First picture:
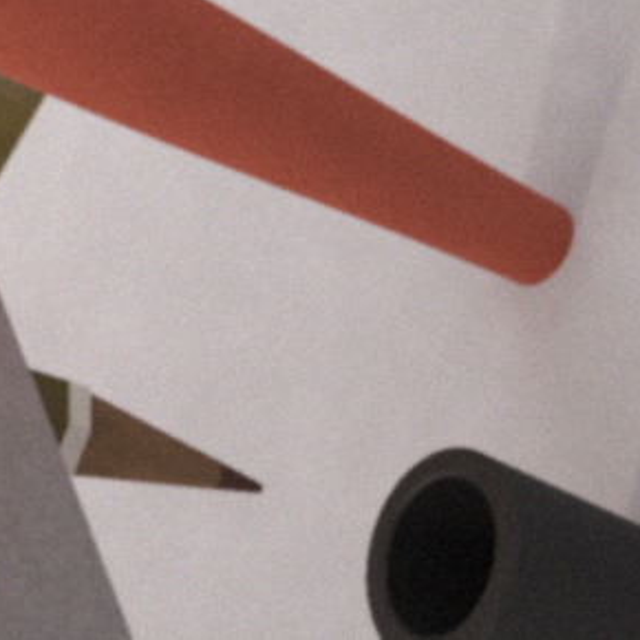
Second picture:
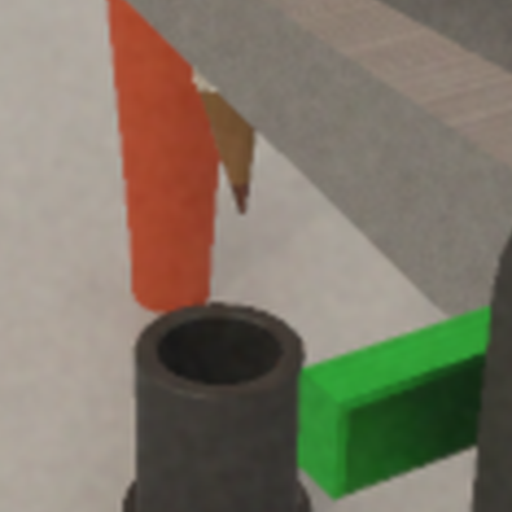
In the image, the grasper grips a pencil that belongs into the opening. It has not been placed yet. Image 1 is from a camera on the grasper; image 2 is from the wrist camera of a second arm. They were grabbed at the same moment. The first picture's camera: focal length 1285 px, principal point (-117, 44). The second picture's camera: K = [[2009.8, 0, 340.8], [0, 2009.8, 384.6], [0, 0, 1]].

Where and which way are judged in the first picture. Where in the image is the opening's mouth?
(435, 552)
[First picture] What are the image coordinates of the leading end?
(260, 488)
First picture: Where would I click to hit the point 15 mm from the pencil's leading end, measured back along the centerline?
(119, 445)
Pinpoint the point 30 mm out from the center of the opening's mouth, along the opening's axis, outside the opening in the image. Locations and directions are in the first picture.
(185, 442)
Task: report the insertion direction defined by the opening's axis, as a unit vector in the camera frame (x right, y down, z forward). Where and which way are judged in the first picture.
[0.90, 0.42, 0.13]
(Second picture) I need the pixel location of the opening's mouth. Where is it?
(219, 347)
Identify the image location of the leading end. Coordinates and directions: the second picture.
(242, 211)
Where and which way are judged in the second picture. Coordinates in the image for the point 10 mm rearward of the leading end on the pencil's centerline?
(236, 144)
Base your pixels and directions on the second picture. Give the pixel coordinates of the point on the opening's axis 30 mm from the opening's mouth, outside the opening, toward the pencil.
(223, 149)
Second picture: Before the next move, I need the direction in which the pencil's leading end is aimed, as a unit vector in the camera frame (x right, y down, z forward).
[0.05, 0.77, 0.63]
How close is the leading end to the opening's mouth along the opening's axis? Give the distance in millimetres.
23 mm
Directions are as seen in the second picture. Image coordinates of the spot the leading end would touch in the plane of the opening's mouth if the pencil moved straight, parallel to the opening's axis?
(239, 361)
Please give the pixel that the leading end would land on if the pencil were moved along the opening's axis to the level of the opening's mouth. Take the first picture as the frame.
(455, 574)
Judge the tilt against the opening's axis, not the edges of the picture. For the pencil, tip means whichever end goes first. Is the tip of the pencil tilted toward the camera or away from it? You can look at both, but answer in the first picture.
toward
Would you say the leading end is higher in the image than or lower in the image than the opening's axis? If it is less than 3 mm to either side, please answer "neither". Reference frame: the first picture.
neither
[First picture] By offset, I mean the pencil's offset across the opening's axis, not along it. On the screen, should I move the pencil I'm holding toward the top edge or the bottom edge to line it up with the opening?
top
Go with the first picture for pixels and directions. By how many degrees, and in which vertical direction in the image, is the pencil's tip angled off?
6° up
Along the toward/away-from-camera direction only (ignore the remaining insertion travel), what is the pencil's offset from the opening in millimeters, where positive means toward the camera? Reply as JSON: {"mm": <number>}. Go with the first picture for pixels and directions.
{"mm": 4}
